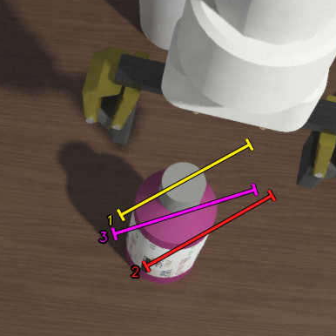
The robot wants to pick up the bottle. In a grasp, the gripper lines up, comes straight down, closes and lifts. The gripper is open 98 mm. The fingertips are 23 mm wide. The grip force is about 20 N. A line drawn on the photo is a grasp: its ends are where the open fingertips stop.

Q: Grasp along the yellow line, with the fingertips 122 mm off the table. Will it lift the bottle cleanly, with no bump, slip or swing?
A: Yes
